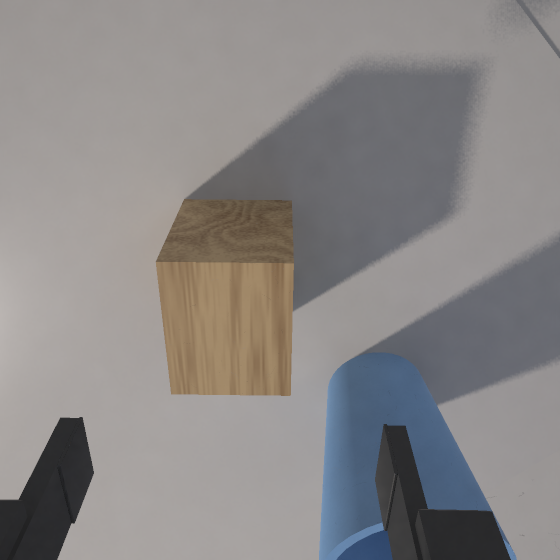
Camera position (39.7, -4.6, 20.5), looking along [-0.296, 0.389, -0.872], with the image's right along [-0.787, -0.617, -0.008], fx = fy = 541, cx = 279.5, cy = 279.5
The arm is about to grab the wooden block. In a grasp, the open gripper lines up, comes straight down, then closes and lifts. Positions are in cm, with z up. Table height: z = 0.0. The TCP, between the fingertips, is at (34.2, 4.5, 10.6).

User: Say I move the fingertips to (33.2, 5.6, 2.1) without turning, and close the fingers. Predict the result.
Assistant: It's held firmly, and lifts cleanly.

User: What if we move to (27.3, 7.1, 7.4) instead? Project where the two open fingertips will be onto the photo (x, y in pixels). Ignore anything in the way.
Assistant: (251, 504) and (454, 508)

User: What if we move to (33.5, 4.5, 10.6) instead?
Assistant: (113, 458) and (399, 464)
